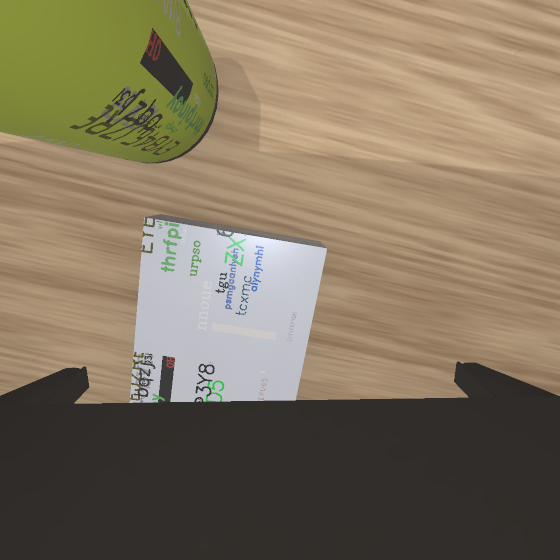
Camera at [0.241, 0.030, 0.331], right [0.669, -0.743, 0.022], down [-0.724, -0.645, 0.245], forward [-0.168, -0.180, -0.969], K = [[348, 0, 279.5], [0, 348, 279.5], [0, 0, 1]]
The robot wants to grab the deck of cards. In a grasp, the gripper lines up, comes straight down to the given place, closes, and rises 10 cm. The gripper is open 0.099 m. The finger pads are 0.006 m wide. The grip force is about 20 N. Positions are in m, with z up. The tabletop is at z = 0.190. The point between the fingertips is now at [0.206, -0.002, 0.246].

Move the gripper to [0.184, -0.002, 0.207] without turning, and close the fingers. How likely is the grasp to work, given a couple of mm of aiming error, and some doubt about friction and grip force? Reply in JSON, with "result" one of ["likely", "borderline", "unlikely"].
{"result": "borderline"}
